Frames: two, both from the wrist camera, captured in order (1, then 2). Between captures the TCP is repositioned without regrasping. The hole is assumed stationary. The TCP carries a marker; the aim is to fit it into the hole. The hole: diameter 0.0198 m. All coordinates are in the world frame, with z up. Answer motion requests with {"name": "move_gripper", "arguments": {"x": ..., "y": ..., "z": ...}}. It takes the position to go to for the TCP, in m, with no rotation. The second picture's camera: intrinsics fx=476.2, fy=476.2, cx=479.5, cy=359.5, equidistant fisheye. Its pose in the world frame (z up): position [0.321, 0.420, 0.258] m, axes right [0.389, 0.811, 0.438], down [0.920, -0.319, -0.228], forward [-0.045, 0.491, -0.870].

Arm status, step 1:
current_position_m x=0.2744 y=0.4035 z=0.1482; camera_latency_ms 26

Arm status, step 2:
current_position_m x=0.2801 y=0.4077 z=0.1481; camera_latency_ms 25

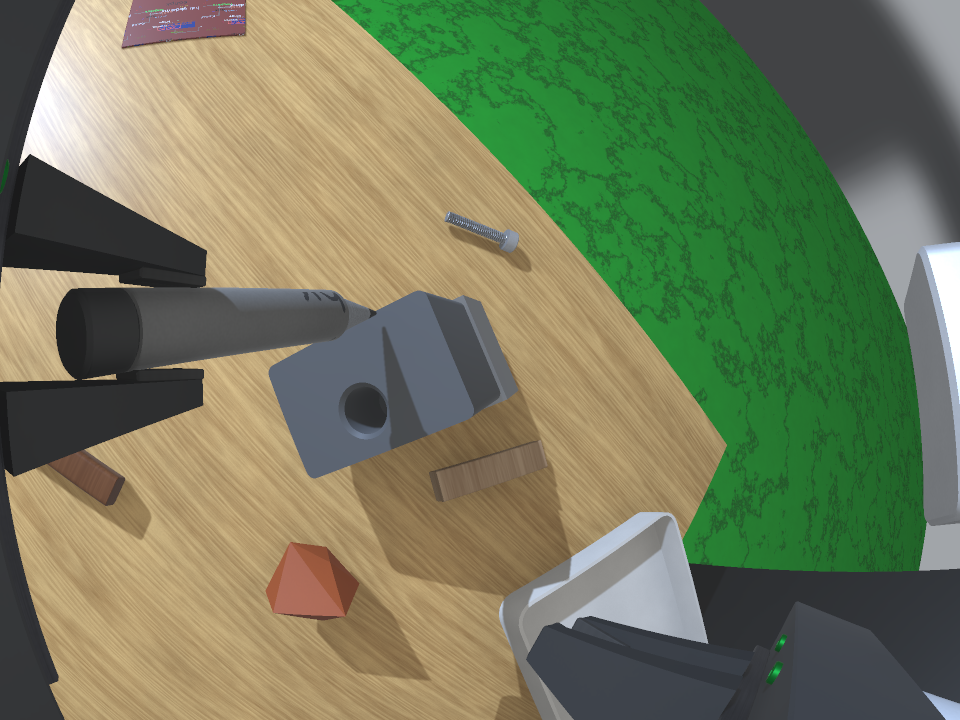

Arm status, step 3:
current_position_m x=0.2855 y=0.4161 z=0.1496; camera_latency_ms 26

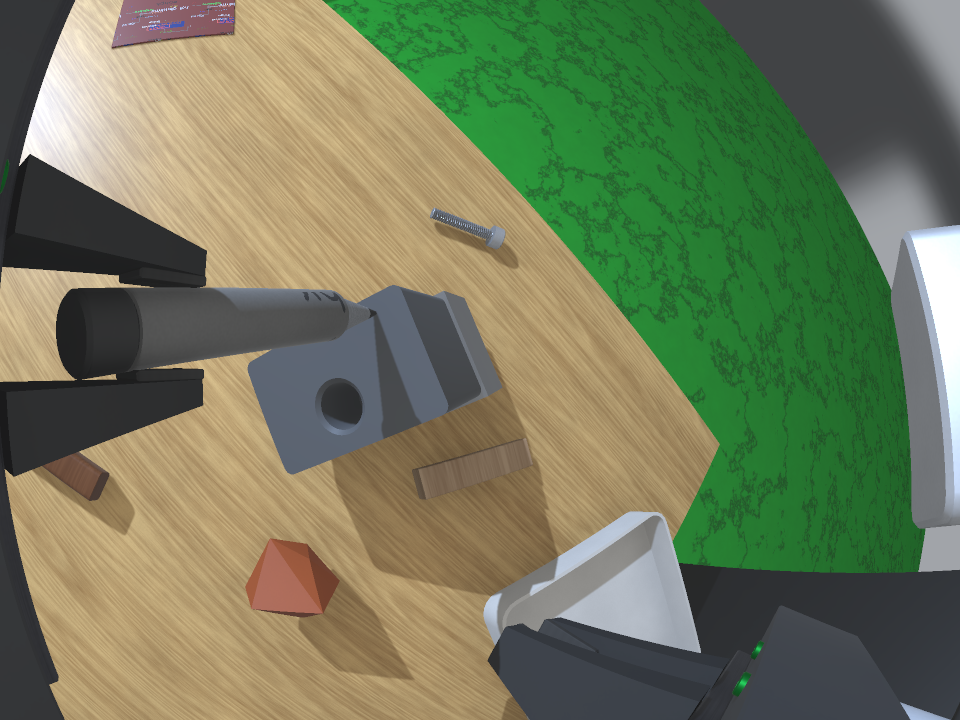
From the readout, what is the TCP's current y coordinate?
0.4161 m
